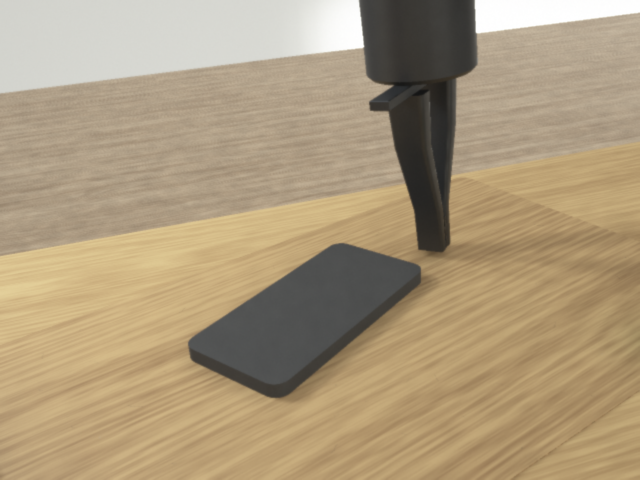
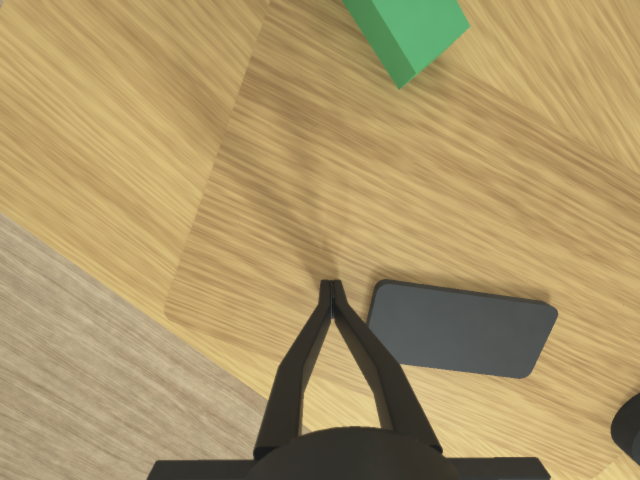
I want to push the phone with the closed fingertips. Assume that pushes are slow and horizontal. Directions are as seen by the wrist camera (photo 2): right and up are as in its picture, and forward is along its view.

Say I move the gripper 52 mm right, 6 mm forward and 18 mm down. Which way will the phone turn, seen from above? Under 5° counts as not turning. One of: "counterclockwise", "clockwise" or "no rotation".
no rotation

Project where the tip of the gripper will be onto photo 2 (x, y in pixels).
(395, 311)

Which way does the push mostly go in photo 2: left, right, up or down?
right

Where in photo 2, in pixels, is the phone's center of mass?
(455, 330)

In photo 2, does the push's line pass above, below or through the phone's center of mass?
Through it

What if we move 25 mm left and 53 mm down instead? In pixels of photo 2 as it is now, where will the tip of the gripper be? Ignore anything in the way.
(299, 357)
